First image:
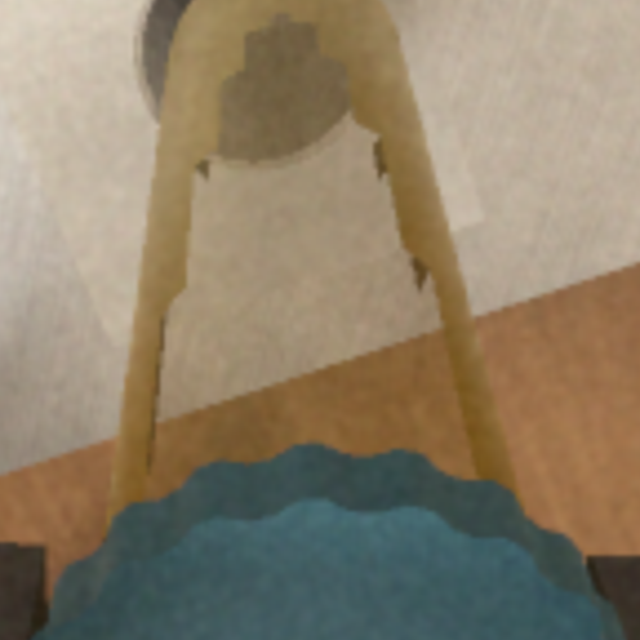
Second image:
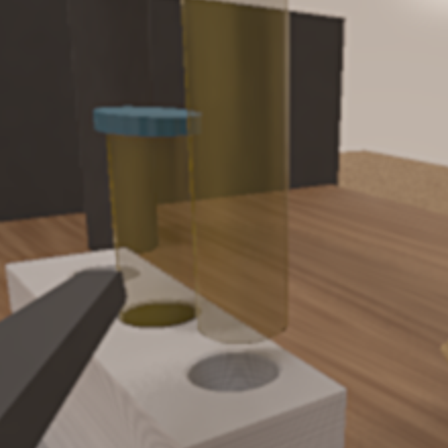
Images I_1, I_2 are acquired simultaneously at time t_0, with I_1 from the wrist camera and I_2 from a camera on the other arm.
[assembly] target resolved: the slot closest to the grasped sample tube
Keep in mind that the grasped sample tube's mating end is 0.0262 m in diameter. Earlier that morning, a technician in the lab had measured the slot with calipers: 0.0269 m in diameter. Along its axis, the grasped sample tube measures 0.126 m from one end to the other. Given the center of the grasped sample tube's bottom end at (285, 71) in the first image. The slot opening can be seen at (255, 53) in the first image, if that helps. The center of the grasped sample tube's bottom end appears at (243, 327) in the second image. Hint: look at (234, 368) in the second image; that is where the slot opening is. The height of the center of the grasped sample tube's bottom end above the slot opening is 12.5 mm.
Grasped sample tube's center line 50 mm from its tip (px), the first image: (295, 235)
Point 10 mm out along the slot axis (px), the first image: (256, 78)
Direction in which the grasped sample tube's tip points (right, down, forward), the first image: [0.03, -0.52, 0.86]
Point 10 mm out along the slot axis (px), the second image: (233, 338)
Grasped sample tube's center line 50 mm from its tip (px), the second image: (239, 158)
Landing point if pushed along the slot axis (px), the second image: (243, 365)
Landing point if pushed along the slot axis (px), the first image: (281, 41)
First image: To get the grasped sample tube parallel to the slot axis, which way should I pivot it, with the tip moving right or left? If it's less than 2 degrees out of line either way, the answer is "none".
none
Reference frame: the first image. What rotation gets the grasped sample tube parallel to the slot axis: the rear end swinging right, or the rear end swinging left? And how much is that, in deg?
Right, 1 degree
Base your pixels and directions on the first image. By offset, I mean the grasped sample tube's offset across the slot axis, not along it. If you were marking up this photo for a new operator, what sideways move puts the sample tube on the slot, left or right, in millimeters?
Left, 3.2 mm
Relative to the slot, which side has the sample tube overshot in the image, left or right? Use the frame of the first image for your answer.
Right
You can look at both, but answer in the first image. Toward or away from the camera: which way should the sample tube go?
Away from the camera
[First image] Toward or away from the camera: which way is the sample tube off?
Toward the camera
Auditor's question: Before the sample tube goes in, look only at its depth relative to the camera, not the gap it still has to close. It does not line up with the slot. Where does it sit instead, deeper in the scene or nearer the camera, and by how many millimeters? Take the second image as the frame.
Deeper in the scene, 2.0 mm
